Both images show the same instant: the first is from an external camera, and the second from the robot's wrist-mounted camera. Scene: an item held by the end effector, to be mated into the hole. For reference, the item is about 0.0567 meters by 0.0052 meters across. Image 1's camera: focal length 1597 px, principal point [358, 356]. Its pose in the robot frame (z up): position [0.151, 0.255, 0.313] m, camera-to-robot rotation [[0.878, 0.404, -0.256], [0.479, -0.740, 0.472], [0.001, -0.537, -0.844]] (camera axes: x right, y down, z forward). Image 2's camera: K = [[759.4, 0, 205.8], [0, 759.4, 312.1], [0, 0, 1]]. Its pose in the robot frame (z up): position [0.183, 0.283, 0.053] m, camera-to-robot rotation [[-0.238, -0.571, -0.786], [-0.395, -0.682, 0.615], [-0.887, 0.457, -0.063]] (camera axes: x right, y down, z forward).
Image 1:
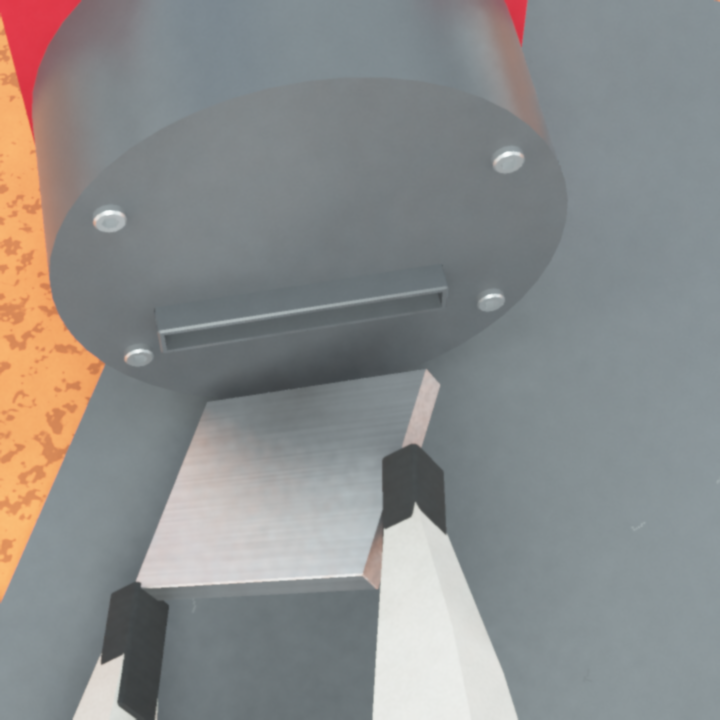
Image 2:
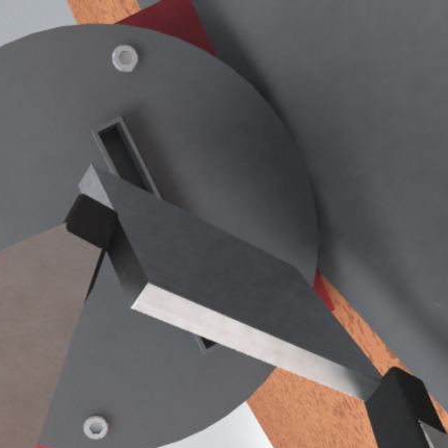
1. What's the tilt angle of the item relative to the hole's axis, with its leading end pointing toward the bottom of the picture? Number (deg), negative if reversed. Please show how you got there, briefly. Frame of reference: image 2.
Leading end at [196, 229]
30 mm back along its center line: [244, 303]
If it were straight, that would be at [219, 239]
The difference has a component of 66.8 px toward the bottom of the picture
At about 5.4 px/mm, that's 66.8 / 5.4 = 12.4 mm
Its back end leans asin(12.4 / 30) = 24° that way, so its leading end points toward the top of the picture
=> -24
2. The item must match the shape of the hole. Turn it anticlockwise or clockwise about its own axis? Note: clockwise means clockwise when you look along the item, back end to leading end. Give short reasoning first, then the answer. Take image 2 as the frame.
Across its leading end, its midline runs from [189, 238] to [202, 219]
Matched to the hole, that would run from [185, 234] to [206, 223]
So it's rolled about 35° anticlockwise
=> Clockwise
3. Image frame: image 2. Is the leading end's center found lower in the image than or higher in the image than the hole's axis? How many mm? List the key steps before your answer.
Leading end at [196, 229], hole at [164, 239]
Gap along the axis ≈ 13.5 mm
Pushed straight in, it lands at [188, 225]
Its miss has a component of 13.0 px toward the top of the picture
Scale that way ≈ 4.26 px/mm
Offset = 13.0 / 4.26 = 3.1 mm
=> Higher, 3.1 mm
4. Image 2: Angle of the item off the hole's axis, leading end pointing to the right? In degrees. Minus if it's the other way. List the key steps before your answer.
Leading end at [196, 229]
30 mm back along its center line: [244, 303]
If it were straight, that would be at [219, 239]
The difference has a component of 28.0 px to the right
At about 5.34 px/mm, that's 28.0 / 5.34 = 5.2 mm
Its back end leans asin(5.2 / 30) = 10° that way, so its leading end points to the left
=> -10
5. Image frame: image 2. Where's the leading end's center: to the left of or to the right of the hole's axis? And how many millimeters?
Right, 5.6 mm
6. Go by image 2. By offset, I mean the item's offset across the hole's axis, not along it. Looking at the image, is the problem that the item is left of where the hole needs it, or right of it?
It's right of it.
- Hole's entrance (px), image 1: [305, 321]
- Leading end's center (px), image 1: [318, 393]
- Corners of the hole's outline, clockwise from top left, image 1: [164, 335], [442, 291], [441, 307], [167, 350]
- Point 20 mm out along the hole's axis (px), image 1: [322, 404]
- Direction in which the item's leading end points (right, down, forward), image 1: [0.27, -0.80, 0.54]
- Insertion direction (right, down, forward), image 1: [-0.19, -0.83, 0.53]
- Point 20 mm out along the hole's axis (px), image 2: [173, 245]
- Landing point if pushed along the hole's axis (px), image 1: [307, 338]
